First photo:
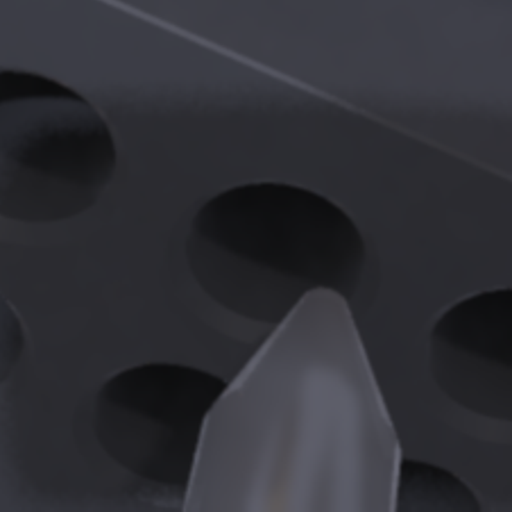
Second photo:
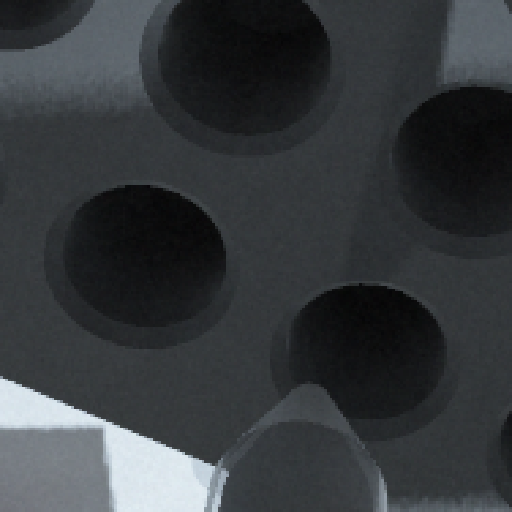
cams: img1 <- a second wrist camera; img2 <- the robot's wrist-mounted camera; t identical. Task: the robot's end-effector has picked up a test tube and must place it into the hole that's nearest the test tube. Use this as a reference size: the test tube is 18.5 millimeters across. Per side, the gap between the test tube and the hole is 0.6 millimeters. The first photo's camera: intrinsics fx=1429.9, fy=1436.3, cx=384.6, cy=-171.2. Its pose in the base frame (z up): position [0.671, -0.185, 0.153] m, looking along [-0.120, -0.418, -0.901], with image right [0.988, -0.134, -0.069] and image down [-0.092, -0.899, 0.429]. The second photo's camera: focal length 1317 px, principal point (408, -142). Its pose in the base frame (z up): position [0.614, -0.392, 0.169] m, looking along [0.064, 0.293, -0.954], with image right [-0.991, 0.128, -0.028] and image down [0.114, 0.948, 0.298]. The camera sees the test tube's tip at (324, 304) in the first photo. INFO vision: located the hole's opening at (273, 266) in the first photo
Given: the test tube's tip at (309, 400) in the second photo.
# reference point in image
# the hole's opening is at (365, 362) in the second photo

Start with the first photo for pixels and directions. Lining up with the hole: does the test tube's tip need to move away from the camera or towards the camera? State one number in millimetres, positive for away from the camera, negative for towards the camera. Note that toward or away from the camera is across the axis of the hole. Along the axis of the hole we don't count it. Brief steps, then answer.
The first photo: tip at (324, 304), hole at (273, 266)
The second photo: tip at (309, 400), hole at (365, 362)
Let g be the gap along the axis, d the offset away from the first photo's camera, and s the offset to the right in the first photo
s ≈ 5.9 mm
In the first photo it looks 2.7 mm out along the axis: 0.68 g + 0.73 d - 0.02 s = 2.7
In the second photo it looks 4.7 mm out along the axis: 0.62 g - 0.78 d - 0.06 s = 4.7
Solving: g = 6.0 mm, d = -1.7 mm
=> 1.7
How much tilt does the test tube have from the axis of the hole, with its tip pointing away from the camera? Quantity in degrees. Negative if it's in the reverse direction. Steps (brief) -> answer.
If it were straight, the test tube would be seen about 44° from end-on
It's seen about 49° from end-on
Its back end leans 49 - 44 = 5° away from the camera, so its tip points towards the camera
=> -5
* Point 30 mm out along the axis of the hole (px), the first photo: (225, 506)
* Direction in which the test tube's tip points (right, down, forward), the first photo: [0.09, -0.51, 0.86]
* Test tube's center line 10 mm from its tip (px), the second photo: (302, 457)
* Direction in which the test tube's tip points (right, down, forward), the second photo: [0.00, -0.21, 0.98]
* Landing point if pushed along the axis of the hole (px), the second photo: (314, 366)
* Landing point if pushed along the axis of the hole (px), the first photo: (330, 263)
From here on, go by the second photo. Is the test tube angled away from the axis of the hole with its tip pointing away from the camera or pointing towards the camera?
Away
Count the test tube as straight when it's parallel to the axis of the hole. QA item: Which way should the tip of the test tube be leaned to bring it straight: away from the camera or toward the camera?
The tip should be leaned 5° toward the camera.
